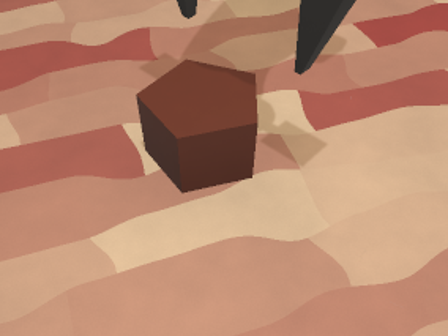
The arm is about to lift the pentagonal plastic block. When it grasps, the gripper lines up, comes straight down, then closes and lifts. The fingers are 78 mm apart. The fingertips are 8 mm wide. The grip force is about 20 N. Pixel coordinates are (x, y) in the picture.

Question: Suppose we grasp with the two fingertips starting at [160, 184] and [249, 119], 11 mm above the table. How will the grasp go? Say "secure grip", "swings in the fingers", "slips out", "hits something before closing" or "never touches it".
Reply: hits something before closing
